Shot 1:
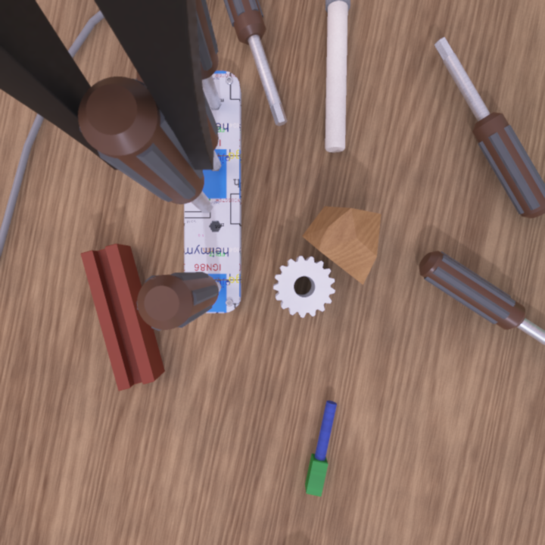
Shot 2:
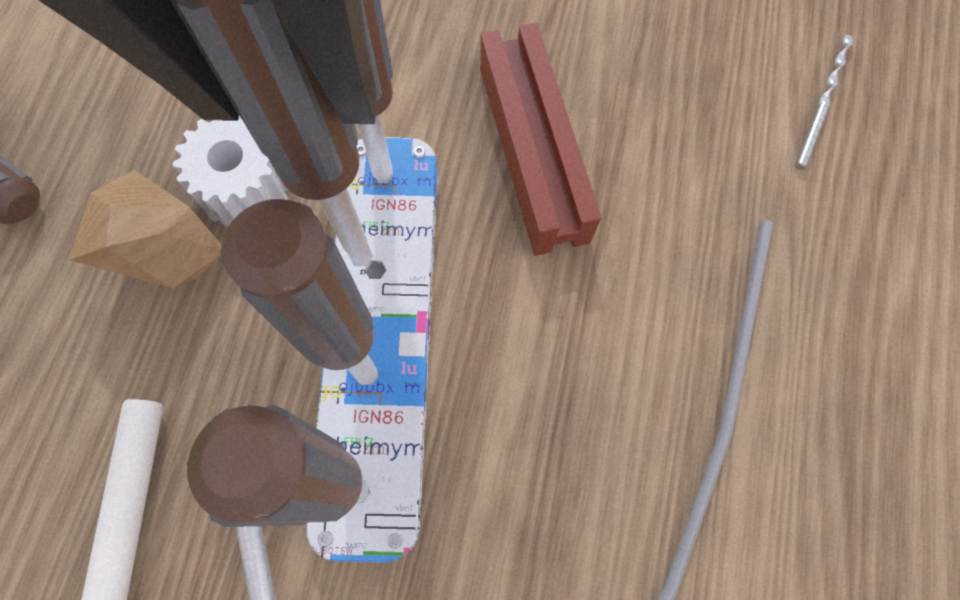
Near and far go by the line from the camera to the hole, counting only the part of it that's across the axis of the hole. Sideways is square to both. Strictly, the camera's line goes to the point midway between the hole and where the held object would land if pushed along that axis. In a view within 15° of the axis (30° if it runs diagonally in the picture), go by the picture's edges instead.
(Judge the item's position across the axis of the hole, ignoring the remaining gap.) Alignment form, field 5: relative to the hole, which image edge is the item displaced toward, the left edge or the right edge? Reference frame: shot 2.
Left edge
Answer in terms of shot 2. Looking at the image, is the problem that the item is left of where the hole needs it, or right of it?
It's left of it.
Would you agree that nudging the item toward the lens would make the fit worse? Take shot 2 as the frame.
Yes
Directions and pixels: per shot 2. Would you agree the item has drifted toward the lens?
Yes
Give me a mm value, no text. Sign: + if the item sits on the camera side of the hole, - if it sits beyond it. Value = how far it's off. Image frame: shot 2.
5.6
